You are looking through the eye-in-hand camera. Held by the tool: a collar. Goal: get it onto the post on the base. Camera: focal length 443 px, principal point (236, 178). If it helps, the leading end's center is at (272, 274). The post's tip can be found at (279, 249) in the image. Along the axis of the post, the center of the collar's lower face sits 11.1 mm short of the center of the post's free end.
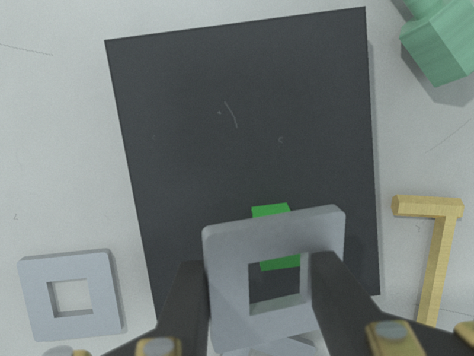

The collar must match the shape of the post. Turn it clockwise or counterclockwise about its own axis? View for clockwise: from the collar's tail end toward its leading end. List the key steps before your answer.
Across its leading end, its midline runs from (206, 288) to (333, 261)
Matched to the post, that would run from (206, 291) to (333, 258)
So it's rolled about 3° clockwise
Answer: counterclockwise
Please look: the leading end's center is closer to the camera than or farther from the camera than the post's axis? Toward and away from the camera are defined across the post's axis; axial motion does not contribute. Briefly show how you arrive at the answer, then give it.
Leading end at (272, 274), post at (279, 249)
Gap along the axis ≈ 11.1 mm
Pushed straight on, it lands at (267, 255)
Its miss has a component of 3.1 px farther from the camera
Scale that way ≈ 3.47 px/mm
Offset = 3.1 / 3.47 = 0.9 mm
Answer: farther
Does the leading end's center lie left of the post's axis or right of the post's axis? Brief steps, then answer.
Leading end at (272, 274), post at (279, 249)
Gap along the axis ≈ 11.1 mm
Pushed straight on, it lands at (267, 255)
Its miss has a component of 12.9 px left
Scale that way ≈ 3.74 px/mm
Offset = 12.9 / 3.74 = 3.4 mm
Answer: left
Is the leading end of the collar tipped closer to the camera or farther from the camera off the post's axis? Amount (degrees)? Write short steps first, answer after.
If it were straight, the collar would be seen about 27° from end-on
It's seen about 40° from end-on
Its tail end leans 40 - 27 = 13° farther from the camera, so its leading end points closer to the camera
Answer: closer, 13°
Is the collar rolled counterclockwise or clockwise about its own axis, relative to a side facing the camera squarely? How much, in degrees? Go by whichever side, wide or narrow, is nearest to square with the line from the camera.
clockwise, 26°
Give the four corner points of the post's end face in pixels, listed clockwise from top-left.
(256, 232), (298, 227), (302, 265), (261, 271)
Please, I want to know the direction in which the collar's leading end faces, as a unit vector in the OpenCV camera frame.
[-0.28, -0.36, 0.89]
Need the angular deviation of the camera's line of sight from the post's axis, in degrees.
24°
